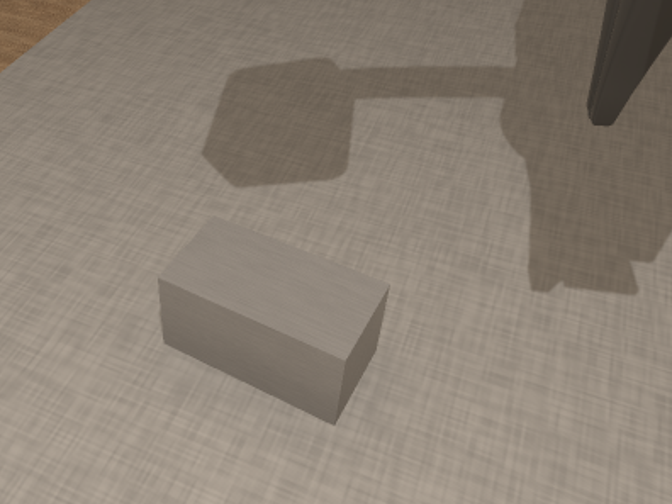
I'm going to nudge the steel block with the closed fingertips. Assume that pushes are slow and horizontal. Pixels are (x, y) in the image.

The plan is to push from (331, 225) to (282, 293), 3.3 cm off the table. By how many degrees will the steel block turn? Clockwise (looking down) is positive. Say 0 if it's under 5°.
0
